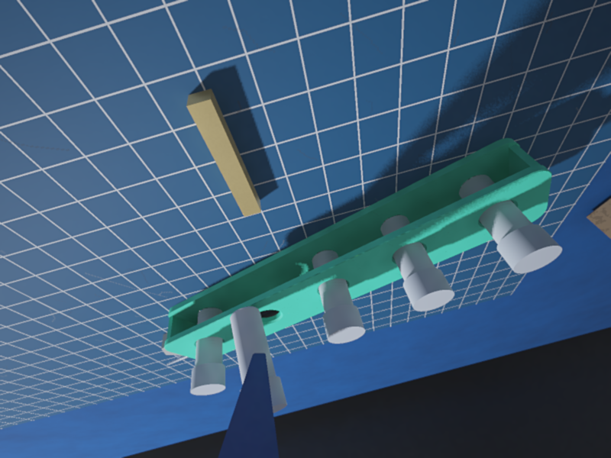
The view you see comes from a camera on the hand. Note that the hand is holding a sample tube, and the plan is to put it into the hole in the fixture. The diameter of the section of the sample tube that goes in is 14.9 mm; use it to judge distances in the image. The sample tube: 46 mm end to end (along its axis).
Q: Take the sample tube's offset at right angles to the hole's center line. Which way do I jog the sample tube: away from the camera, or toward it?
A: away
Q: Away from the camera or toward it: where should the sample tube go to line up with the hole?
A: Away from it
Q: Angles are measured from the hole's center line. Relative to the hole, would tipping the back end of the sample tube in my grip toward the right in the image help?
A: No
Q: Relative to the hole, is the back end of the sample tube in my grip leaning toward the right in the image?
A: Yes
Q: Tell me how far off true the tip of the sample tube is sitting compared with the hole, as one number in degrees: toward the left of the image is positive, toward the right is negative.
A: 9°
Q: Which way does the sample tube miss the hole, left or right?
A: left
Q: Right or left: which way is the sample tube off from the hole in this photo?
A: It's off to the left.
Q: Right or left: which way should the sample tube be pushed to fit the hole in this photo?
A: It should be pushed to the right.
